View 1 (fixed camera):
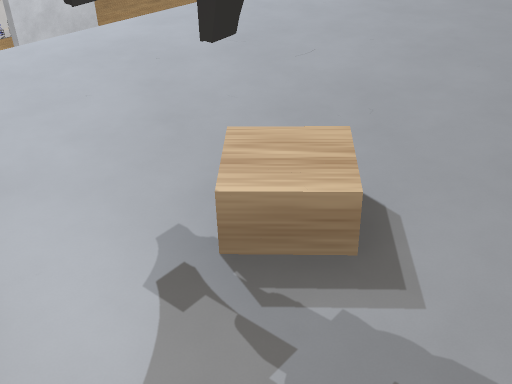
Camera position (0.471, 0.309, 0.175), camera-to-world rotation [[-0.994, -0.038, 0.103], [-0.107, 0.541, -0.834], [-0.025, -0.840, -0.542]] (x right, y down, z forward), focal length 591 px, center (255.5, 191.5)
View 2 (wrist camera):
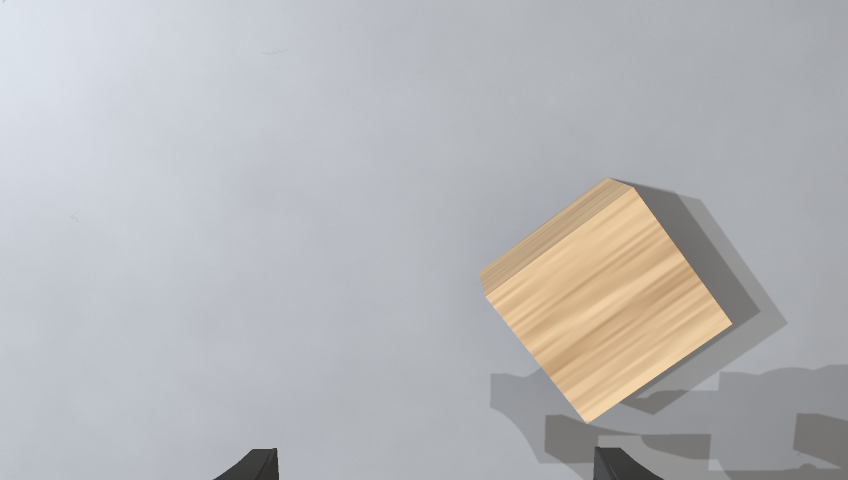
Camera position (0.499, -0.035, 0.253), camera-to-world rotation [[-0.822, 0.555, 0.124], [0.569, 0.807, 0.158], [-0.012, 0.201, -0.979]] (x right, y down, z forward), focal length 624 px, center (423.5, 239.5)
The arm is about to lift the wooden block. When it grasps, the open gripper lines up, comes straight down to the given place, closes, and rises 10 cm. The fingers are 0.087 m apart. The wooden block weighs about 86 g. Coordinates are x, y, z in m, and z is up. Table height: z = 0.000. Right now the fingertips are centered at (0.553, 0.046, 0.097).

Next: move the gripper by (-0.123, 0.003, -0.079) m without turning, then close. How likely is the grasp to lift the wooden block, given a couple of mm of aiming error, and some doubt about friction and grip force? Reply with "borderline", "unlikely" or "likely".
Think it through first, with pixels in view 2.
Open fingertips: (592, 193) and (824, 191)
Their height above the table: 0.017 m
Way in: a finger hits the wooden block at (603, 220).
Answer: unlikely

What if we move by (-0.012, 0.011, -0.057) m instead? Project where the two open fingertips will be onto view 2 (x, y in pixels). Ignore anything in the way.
(359, 391) and (597, 389)

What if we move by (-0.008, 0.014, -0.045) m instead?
(352, 416) and (601, 415)
